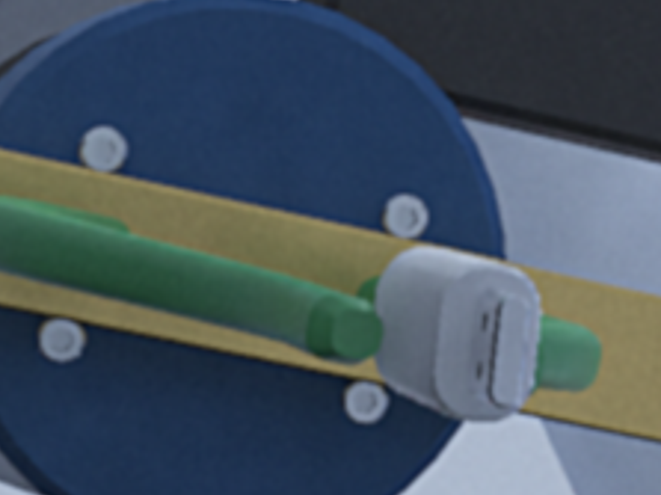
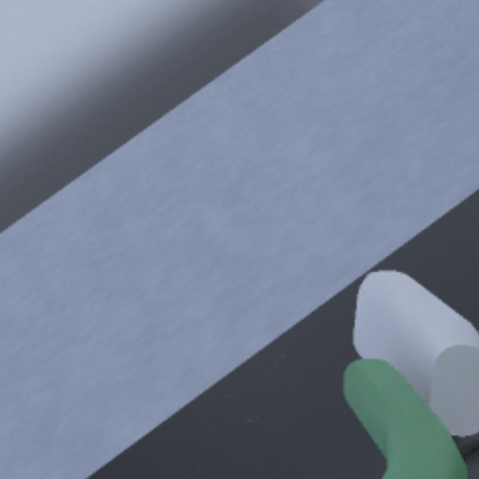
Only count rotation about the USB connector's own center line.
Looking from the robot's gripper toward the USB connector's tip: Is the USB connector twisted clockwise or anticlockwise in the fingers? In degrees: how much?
clockwise, 6°
